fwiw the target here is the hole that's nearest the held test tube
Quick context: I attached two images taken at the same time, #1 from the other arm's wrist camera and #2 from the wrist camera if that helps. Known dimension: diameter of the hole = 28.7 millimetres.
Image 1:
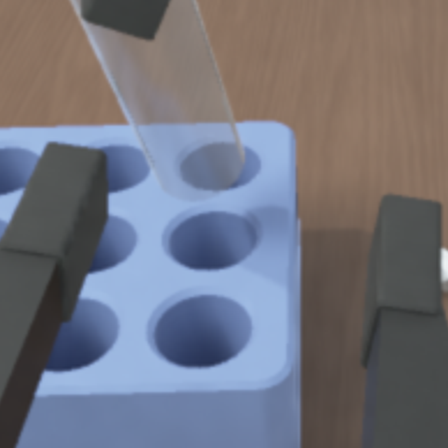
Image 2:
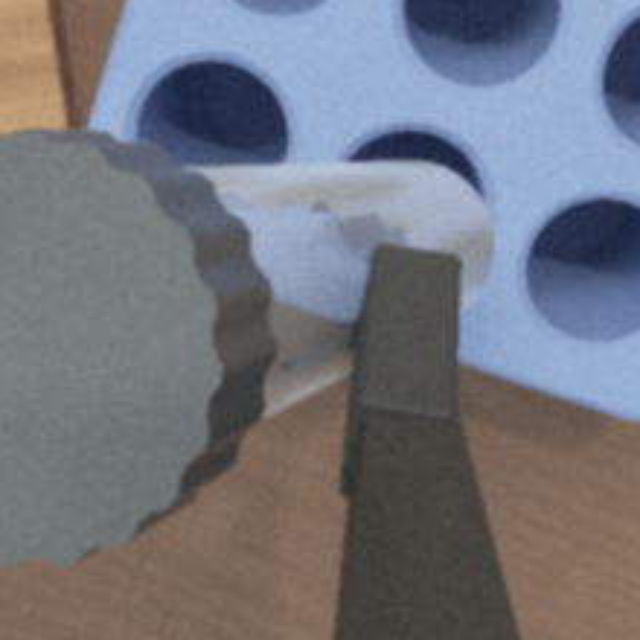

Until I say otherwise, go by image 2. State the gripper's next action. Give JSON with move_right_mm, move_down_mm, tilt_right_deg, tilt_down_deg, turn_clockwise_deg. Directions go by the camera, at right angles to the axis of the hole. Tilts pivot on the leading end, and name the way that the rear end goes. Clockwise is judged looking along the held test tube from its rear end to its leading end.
{"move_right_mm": -0.1, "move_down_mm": 1.2, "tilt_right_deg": 15, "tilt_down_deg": 12, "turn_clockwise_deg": 0}
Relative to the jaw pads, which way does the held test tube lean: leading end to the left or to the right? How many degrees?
17° right
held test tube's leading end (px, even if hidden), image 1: (200, 163)
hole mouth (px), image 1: (212, 235)
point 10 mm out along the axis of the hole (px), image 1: (209, 211)
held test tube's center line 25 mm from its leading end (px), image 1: (180, 114)
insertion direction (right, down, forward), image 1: [0.01, 0.79, 0.61]
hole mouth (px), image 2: (408, 207)
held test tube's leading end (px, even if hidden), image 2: (413, 244)
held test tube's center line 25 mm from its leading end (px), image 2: (373, 255)
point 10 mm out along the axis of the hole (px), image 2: (410, 221)
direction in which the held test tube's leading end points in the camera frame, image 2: [0.29, -0.03, 0.96]
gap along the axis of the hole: 29 mm
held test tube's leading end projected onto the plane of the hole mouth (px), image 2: (409, 201)
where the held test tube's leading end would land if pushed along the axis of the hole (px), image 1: (208, 236)
